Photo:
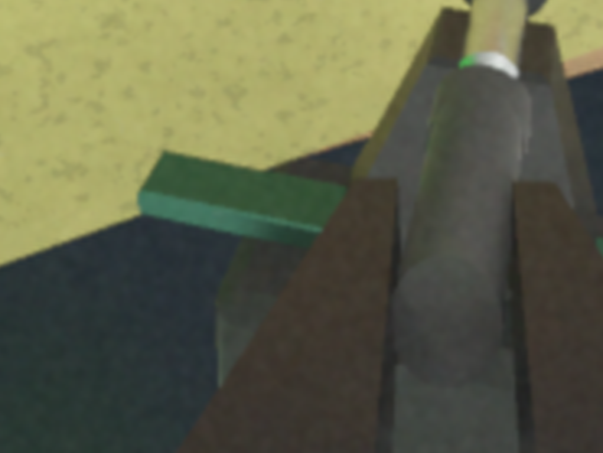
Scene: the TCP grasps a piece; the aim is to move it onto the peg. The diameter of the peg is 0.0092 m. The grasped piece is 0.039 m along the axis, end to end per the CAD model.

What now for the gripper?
It's lined up and straight, so push it straight on.
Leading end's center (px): (483, 102)
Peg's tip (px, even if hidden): (486, 81)
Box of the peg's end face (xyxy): [465, 65, 507, 98]
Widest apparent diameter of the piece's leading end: 97 px
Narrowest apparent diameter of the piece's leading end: 75 px
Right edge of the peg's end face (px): (506, 86)
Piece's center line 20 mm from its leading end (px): (466, 200)
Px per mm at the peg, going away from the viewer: 5.3
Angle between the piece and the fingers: 8°
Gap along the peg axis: 5.1 mm
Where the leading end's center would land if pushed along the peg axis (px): (486, 81)
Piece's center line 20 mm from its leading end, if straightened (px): (466, 199)
